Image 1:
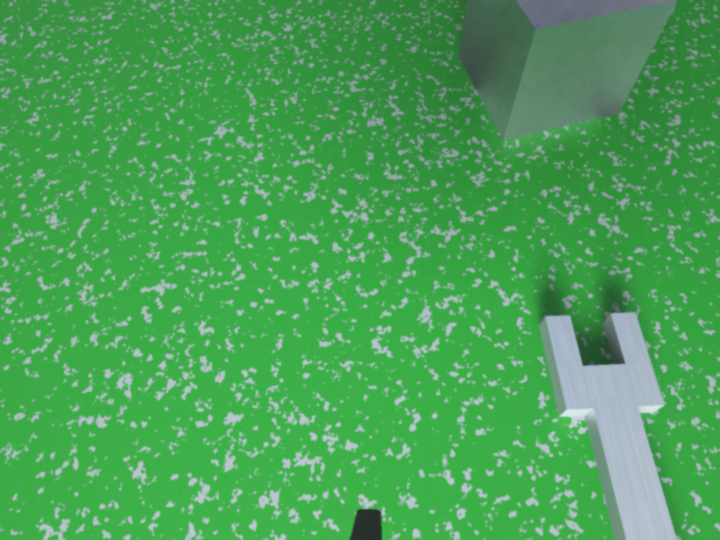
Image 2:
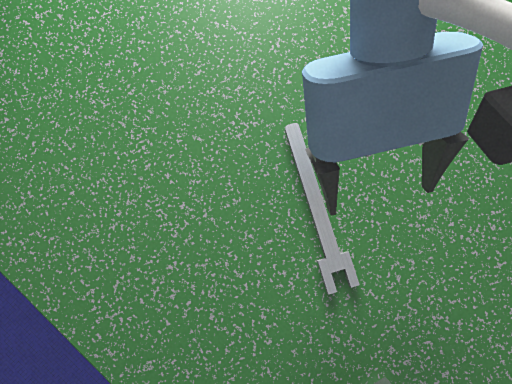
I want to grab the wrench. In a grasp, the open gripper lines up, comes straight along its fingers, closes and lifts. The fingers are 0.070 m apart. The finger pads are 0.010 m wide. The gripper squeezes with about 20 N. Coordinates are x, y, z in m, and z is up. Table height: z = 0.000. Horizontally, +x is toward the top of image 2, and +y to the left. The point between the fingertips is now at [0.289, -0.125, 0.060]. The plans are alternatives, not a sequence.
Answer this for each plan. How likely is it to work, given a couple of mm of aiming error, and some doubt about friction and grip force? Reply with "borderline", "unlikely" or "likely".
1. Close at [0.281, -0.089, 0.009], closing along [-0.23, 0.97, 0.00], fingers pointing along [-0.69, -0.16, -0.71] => likely
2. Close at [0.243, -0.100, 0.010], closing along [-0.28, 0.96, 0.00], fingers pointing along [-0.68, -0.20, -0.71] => unlikely
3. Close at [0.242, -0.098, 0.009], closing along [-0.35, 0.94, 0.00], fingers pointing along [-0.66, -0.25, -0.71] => likely
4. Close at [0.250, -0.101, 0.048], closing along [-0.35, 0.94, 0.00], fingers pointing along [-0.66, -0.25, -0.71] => unlikely
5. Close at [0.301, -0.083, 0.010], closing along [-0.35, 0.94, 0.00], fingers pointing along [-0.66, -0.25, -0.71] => borderline
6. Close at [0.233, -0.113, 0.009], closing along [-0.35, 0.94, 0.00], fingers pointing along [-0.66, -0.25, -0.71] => likely
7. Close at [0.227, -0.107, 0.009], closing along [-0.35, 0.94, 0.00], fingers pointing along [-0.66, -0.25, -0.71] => likely
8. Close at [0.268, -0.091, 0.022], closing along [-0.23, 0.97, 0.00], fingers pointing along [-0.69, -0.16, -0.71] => unlikely
